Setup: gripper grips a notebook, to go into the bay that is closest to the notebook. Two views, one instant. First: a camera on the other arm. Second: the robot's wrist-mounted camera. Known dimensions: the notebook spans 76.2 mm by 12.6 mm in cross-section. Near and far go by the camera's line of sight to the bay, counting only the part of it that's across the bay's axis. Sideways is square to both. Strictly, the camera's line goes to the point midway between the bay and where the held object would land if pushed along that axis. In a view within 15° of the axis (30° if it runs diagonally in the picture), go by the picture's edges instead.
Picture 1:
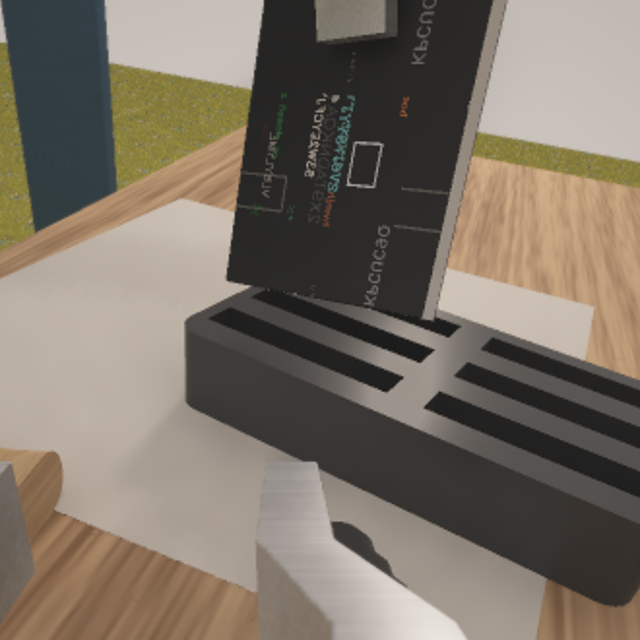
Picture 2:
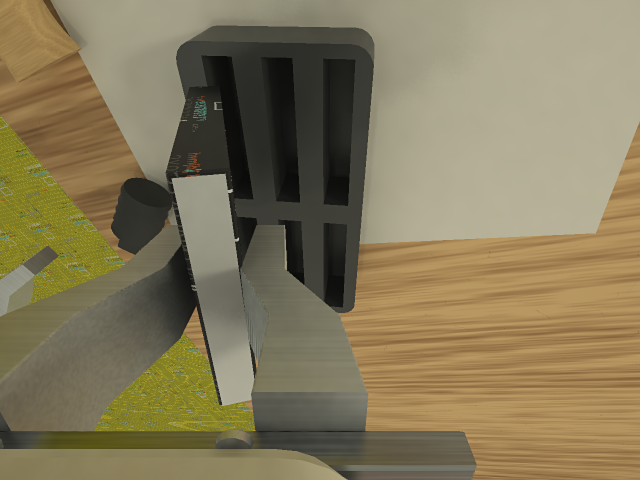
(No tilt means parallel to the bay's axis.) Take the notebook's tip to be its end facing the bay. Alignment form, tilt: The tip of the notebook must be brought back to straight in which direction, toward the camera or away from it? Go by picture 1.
The tip must be brought back 23.1° away from the camera.

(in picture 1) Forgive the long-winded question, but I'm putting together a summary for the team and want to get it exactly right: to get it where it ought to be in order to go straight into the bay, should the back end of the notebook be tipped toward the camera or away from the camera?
Toward

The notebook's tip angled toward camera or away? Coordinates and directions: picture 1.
toward

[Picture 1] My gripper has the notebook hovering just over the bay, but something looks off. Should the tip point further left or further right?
Further right.

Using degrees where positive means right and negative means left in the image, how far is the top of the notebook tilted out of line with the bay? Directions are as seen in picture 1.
2.6°

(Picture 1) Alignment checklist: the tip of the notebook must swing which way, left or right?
right

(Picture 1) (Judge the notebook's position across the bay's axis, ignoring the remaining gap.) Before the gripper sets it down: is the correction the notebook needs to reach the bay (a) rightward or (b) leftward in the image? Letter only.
b

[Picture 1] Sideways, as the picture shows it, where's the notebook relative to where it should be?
Too far right

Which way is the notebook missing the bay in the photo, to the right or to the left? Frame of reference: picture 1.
It's missing it to the right.

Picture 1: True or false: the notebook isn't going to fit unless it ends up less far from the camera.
False

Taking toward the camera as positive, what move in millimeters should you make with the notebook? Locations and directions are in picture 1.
-4 mm
